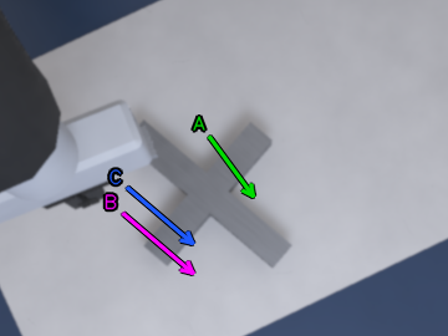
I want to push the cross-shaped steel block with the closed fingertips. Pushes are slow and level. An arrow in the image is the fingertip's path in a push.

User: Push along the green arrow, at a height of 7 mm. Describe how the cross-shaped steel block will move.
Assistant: It slides, and turns clockwise by about 35° (seen from above).
